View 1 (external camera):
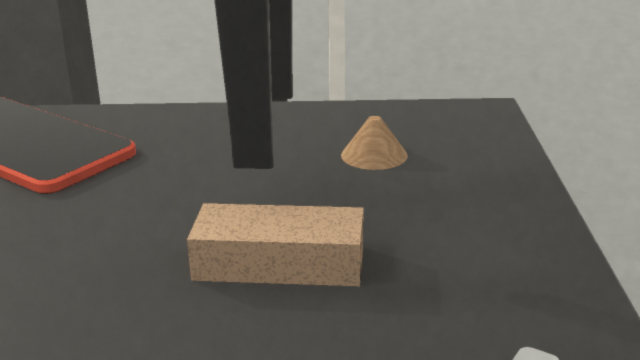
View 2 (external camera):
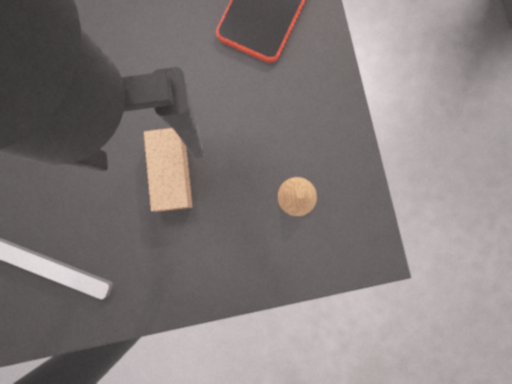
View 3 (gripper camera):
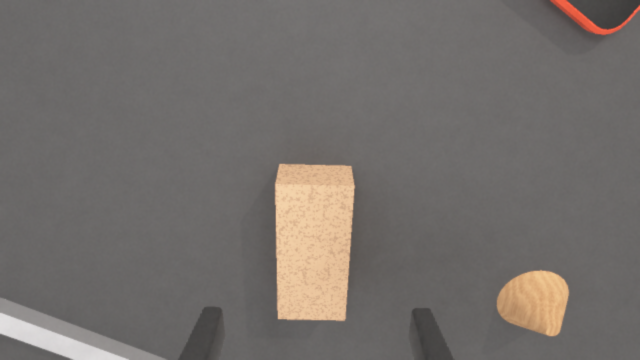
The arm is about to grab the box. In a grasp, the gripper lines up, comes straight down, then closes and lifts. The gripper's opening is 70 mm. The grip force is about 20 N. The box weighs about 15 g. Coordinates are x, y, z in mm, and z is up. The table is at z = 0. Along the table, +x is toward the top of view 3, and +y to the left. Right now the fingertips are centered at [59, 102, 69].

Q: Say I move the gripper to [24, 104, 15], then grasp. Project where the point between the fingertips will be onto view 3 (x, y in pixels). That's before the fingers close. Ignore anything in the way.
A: [313, 298]

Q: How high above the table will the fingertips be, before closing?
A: 15 mm

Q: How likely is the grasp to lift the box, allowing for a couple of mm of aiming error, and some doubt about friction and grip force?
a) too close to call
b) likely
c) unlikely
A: b

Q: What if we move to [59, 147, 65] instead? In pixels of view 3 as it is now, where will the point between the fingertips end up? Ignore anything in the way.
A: [198, 317]

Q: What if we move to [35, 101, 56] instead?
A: [318, 343]

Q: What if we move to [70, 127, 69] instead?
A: [246, 301]
